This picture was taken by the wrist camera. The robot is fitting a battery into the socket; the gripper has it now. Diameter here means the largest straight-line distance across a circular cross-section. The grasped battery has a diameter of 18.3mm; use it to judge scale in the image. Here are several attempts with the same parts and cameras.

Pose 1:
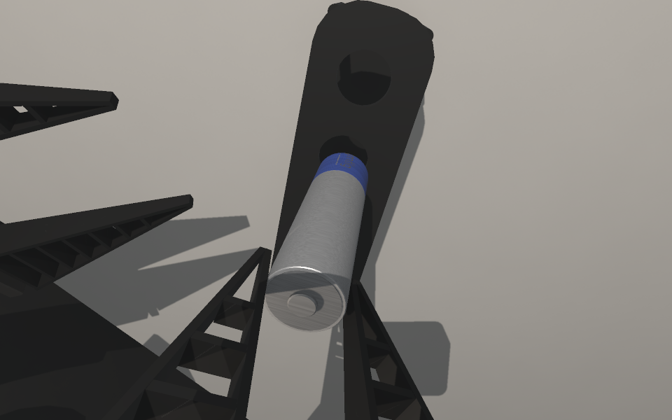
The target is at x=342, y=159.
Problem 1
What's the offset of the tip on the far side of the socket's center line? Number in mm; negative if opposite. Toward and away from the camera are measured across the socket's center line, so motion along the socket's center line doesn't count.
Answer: -3.7

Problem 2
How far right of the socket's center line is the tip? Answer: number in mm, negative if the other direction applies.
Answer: 1.2

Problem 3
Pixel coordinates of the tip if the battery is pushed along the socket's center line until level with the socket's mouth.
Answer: x=347, y=151

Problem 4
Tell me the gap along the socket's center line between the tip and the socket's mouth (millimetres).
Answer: 24.6

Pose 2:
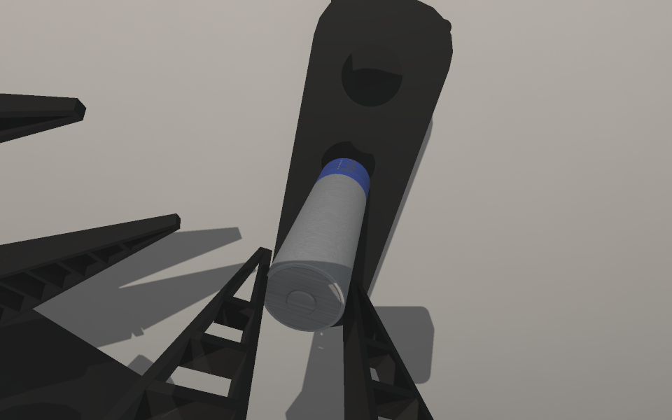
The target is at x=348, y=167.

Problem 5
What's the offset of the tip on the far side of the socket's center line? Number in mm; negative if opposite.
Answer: 2.2

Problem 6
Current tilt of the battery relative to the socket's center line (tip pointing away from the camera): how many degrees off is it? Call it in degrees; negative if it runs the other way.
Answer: 3

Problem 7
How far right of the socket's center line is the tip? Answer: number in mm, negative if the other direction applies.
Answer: -1.0

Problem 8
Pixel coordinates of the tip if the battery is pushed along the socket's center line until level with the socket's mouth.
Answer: x=345, y=172

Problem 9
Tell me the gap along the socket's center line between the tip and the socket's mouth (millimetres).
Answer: 7.7

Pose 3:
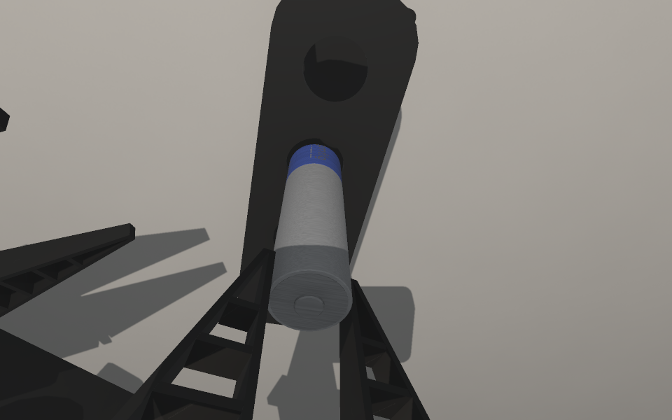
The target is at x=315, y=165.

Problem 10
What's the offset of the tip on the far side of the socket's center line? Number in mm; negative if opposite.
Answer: 0.0

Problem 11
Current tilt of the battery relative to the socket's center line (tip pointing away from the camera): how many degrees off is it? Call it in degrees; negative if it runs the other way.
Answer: 0

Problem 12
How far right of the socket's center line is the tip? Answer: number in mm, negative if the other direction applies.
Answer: 0.0

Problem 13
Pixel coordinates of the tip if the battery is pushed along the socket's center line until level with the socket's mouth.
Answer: x=315, y=165

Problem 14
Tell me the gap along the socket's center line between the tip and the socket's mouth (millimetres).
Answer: 1.9

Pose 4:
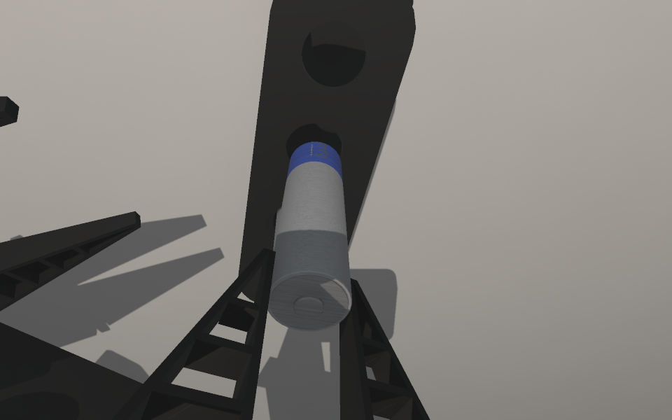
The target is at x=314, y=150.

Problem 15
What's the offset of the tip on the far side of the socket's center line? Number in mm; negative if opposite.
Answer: 2.4

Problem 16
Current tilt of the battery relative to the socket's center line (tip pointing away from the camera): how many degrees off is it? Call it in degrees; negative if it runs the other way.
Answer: 1

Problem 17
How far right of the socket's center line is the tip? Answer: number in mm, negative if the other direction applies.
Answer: 0.2

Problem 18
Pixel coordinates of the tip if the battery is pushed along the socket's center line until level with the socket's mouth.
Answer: x=315, y=156

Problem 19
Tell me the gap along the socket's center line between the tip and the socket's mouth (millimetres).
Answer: 6.8

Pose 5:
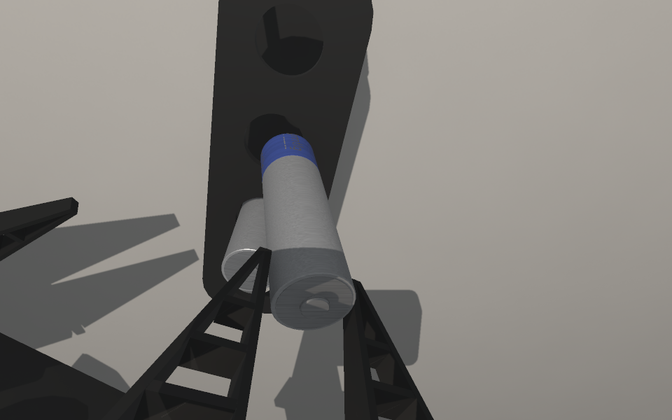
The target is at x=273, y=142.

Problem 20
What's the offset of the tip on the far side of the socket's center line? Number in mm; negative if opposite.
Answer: 2.3

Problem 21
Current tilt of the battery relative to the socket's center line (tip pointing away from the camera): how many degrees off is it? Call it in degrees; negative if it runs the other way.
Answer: -2

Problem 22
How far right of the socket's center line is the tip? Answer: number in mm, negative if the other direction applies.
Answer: 5.6

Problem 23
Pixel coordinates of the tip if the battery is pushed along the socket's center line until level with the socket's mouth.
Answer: x=288, y=153

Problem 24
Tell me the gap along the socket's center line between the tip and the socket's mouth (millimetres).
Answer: 3.7

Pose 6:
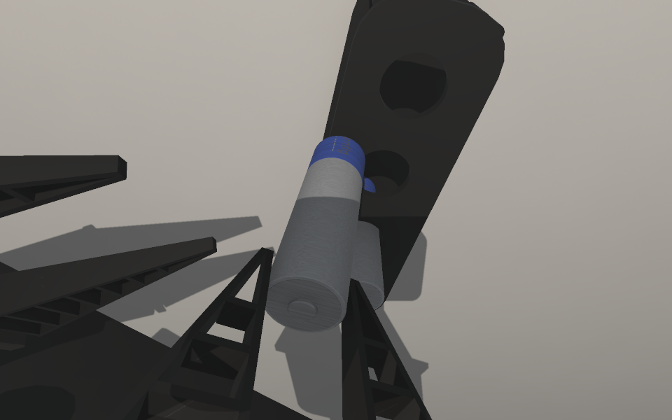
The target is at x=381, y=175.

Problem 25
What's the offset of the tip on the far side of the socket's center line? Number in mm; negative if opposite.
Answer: -8.1

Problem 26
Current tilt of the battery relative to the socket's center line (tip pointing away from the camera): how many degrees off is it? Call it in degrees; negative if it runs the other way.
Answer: 3

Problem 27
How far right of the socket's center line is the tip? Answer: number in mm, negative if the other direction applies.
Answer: -14.8

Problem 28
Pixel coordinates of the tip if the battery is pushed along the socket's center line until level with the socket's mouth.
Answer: x=339, y=157

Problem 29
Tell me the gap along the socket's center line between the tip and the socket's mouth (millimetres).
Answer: 1.0

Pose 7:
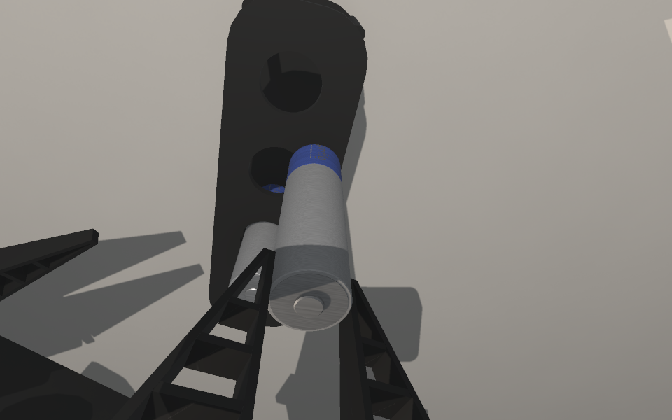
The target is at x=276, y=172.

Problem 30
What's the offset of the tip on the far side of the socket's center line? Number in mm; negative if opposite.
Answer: -7.6

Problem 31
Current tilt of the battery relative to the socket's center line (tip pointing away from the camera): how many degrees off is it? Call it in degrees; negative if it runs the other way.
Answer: 0

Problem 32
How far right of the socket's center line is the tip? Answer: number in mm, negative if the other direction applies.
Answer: 13.6

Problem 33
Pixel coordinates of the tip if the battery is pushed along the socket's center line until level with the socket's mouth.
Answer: x=315, y=160

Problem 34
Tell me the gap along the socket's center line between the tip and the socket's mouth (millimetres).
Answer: 6.7

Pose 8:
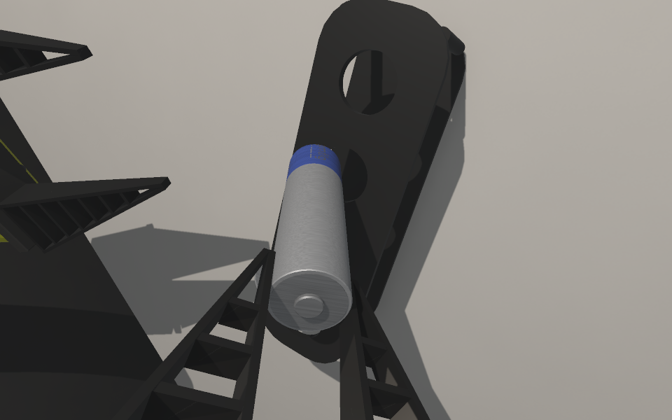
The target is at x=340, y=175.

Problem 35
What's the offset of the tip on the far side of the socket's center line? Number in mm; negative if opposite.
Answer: 5.4

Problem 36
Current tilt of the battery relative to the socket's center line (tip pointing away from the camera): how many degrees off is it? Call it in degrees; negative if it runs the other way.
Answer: 20

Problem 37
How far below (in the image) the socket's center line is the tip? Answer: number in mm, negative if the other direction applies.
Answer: -5.5

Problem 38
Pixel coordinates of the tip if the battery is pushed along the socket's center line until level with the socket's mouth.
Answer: x=323, y=165

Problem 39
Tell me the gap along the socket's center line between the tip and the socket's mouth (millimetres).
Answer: 6.9
